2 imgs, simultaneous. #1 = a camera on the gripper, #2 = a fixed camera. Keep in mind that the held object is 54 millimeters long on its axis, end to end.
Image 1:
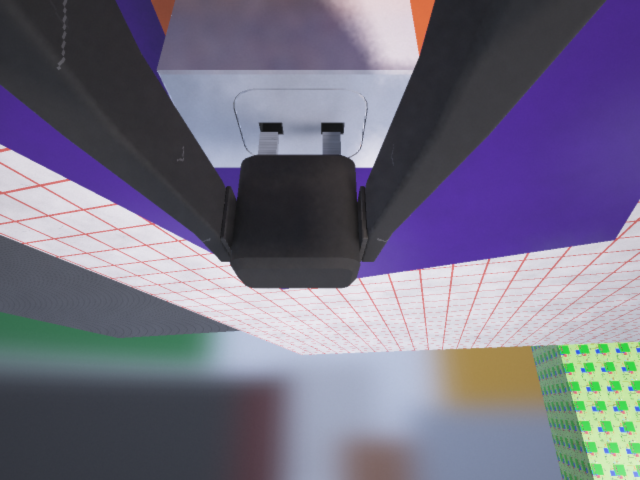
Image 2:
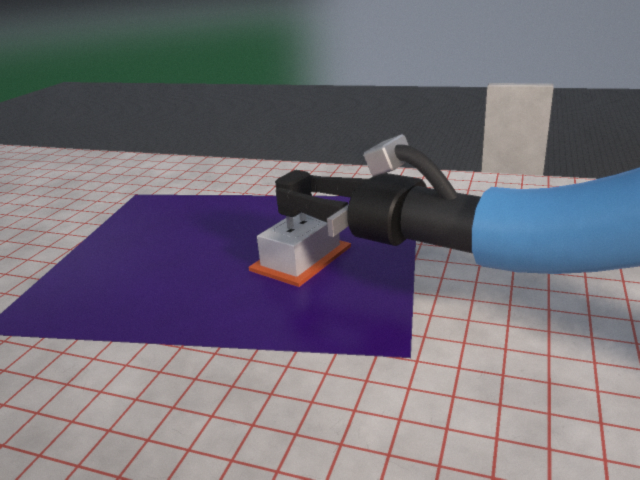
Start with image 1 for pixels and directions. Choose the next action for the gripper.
It's lined up and straight, so guide it straight in.
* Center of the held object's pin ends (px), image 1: (300, 134)
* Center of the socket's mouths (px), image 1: (301, 128)
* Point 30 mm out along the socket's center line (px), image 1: (300, 200)
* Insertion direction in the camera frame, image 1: [0.00, -0.91, 0.42]
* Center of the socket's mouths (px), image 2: (296, 226)
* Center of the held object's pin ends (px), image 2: (297, 223)
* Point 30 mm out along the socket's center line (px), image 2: (294, 200)
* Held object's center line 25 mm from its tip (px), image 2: (295, 202)
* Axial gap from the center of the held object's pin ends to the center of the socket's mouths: 2.7 mm
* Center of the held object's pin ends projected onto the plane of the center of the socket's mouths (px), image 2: (297, 226)
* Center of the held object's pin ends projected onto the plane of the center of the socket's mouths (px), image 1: (300, 128)
